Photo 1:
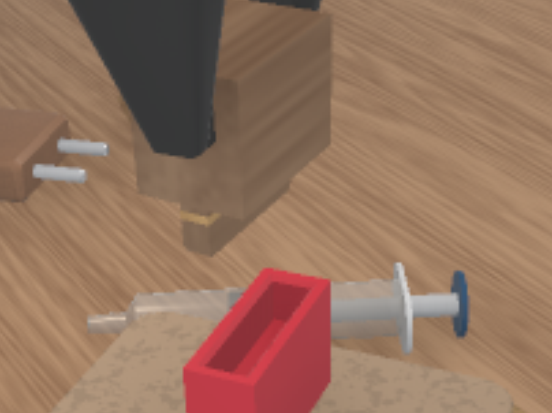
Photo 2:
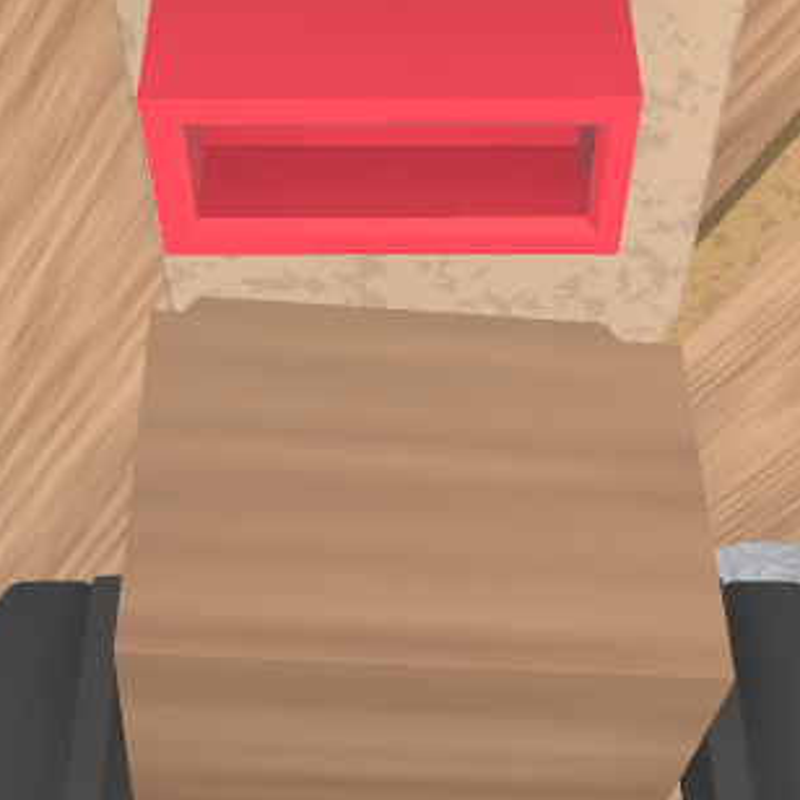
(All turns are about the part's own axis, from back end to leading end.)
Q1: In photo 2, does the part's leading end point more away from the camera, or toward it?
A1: away
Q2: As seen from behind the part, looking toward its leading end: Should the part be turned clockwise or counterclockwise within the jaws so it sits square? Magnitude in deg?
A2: 6° counterclockwise
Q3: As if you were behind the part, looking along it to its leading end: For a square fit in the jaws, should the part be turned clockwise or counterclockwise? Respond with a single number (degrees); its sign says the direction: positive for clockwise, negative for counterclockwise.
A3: -6
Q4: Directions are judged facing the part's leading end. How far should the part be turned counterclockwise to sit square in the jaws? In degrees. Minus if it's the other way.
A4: -6
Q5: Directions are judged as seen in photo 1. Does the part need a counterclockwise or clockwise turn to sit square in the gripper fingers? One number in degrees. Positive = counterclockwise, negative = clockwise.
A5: 6
